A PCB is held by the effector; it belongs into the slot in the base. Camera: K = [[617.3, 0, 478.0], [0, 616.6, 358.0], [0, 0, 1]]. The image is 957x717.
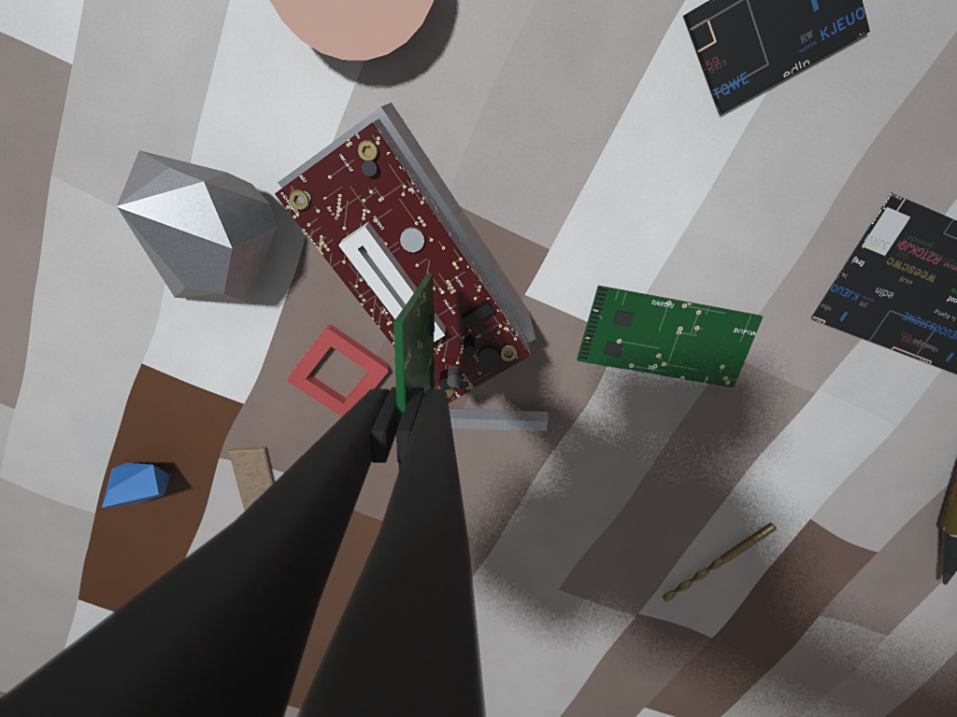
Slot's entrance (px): [393, 291]
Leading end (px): [431, 333]
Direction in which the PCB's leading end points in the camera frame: [0.00, -0.25, 0.97]
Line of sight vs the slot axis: 20.0°
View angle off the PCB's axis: 12.7°
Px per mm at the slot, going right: 3.3
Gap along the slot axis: 20.2 mm
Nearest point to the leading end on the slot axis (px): [385, 315]
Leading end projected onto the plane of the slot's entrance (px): [434, 308]

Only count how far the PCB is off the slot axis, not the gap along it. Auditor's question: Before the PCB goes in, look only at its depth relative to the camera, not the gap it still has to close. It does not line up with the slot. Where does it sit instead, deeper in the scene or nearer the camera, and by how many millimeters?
Deeper in the scene, 2.1 mm

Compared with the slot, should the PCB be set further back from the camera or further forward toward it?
Further forward

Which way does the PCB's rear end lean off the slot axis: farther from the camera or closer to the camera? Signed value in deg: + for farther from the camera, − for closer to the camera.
-10.1

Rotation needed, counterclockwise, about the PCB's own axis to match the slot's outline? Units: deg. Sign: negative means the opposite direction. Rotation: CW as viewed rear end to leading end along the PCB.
+33.2

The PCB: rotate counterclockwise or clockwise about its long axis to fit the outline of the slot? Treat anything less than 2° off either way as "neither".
Counterclockwise

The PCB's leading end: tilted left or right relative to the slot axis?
Right

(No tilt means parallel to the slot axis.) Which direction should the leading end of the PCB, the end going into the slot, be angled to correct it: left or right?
left
